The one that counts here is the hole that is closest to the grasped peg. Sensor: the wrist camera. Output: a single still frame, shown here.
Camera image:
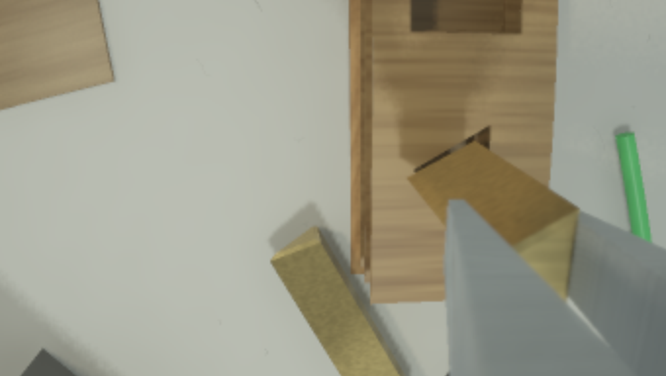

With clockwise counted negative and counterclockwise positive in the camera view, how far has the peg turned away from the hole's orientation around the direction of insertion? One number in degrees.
-2°
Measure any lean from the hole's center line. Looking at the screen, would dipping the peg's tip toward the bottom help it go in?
No
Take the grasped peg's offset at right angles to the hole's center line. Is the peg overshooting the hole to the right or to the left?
left
